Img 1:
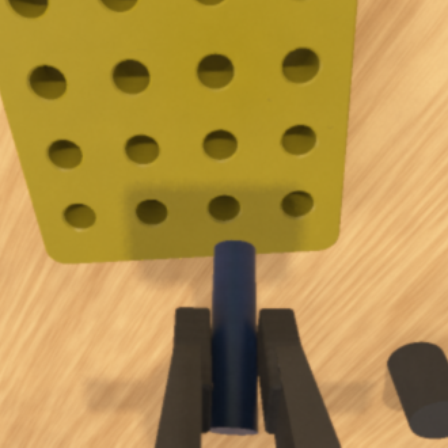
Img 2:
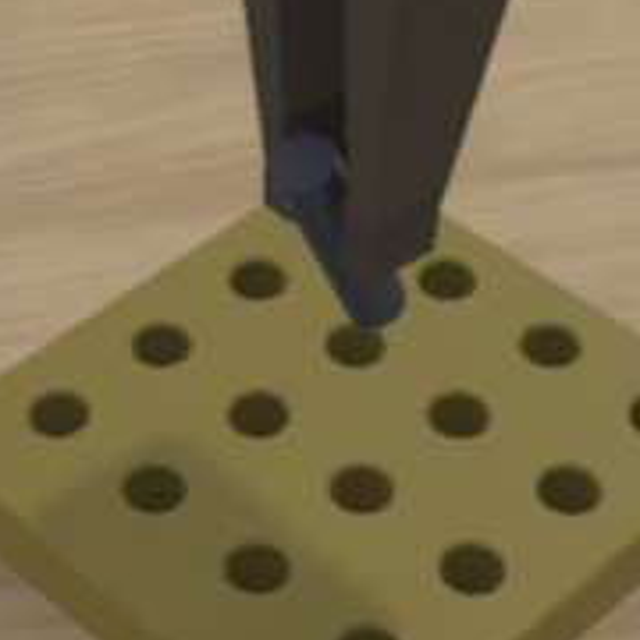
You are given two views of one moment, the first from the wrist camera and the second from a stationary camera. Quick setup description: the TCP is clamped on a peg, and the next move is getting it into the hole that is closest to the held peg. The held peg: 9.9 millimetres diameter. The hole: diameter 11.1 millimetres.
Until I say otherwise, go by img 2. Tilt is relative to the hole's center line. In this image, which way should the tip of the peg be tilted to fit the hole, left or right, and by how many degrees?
Left, 18.3 degrees
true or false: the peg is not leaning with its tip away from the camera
false
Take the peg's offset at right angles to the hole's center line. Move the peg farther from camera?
Yes
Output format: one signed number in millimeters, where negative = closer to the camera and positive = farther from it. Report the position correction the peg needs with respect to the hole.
2.6
